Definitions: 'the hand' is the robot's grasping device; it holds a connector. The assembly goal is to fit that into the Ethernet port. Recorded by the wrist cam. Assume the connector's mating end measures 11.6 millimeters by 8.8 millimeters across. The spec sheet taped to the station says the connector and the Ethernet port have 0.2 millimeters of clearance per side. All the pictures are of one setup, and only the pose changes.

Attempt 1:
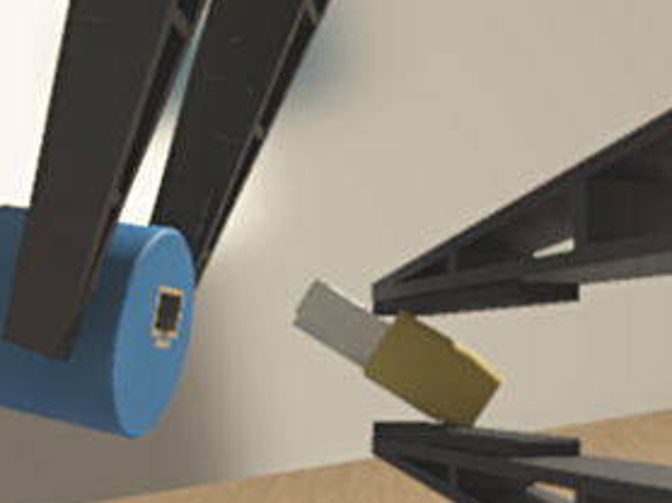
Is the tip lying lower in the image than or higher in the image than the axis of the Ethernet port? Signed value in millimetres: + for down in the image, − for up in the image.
-7

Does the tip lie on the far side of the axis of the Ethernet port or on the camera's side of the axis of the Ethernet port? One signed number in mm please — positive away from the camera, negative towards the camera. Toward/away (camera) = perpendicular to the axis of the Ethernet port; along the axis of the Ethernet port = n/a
-1

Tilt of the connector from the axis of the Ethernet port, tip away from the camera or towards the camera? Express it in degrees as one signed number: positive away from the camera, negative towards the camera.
1.9
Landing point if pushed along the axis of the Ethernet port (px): (173, 274)

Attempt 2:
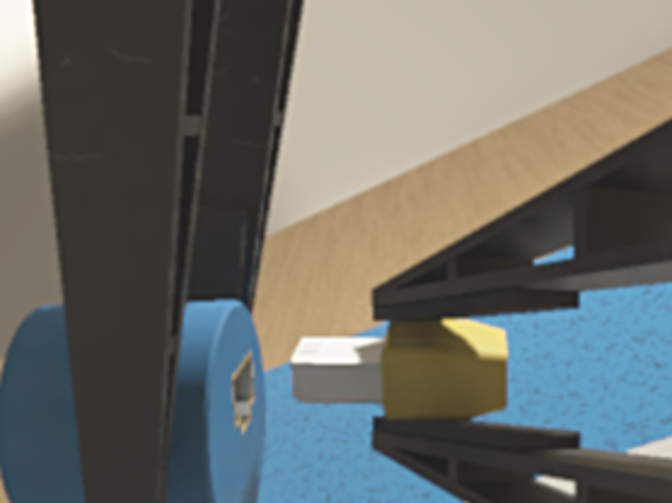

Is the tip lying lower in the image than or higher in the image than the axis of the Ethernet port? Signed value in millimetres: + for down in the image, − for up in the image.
-4

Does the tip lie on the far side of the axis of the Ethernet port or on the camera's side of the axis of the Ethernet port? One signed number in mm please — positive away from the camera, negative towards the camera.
12

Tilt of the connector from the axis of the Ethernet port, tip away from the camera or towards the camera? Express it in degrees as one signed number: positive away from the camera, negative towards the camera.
0.0
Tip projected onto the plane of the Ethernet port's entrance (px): (260, 367)

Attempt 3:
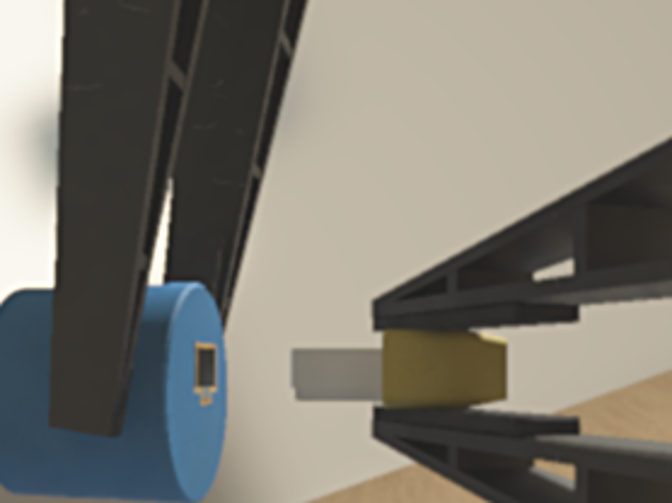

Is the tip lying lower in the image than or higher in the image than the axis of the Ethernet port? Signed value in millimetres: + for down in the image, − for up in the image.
0

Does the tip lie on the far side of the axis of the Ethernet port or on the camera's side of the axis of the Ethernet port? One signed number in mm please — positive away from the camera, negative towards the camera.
0

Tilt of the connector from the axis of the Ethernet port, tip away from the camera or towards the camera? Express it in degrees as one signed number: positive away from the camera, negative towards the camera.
0.0
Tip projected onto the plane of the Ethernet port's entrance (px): (206, 367)

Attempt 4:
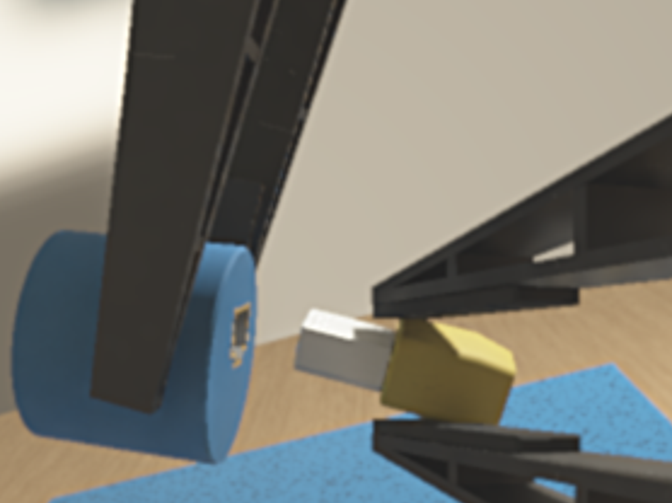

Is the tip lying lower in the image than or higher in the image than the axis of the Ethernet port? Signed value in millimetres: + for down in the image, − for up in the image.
0

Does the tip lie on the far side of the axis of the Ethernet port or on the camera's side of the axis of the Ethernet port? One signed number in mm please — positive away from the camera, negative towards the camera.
-3

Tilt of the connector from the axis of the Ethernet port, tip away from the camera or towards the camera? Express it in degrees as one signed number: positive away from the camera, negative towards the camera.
-3.0
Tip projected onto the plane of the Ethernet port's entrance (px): (237, 327)

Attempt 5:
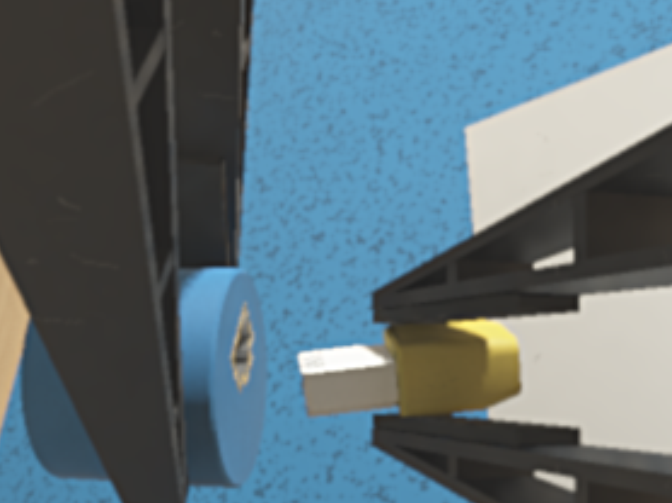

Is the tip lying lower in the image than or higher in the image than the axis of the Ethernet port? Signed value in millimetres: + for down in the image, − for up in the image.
6

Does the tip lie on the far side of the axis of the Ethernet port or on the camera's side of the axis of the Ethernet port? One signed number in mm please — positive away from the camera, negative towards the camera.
-1

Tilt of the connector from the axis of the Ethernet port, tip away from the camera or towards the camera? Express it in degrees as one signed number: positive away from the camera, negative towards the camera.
-11.5
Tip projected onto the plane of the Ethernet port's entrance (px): (240, 380)

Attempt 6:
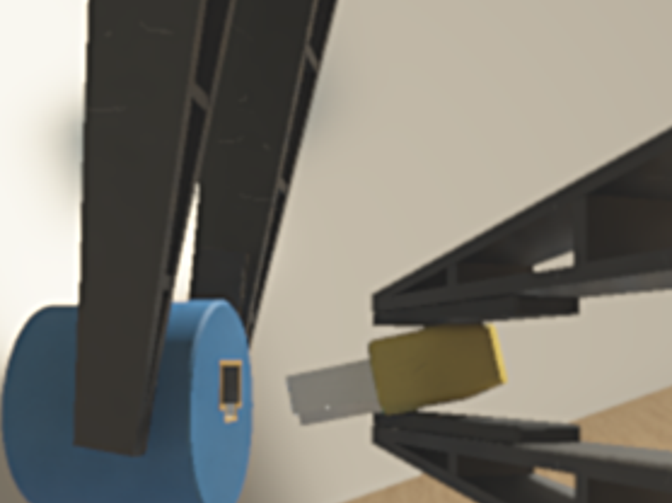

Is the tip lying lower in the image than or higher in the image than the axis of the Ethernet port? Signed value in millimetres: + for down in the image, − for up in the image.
2

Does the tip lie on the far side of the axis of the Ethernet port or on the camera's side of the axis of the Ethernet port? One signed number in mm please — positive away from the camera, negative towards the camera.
0

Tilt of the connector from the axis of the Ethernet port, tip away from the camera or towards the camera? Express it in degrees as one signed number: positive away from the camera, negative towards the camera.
4.0
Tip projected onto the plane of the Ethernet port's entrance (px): (231, 393)

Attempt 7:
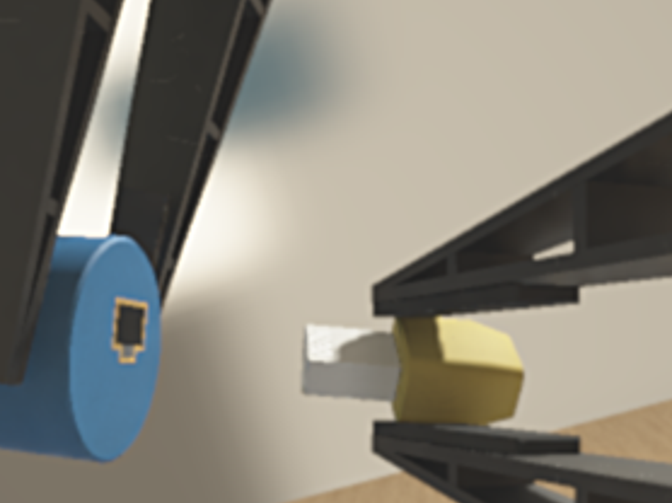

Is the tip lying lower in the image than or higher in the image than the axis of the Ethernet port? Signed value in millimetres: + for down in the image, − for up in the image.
3

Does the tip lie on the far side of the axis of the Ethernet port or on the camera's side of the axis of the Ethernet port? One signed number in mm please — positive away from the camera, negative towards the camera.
6

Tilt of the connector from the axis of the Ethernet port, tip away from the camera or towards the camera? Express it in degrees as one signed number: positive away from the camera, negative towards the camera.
-16.7
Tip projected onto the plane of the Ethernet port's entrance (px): (141, 345)
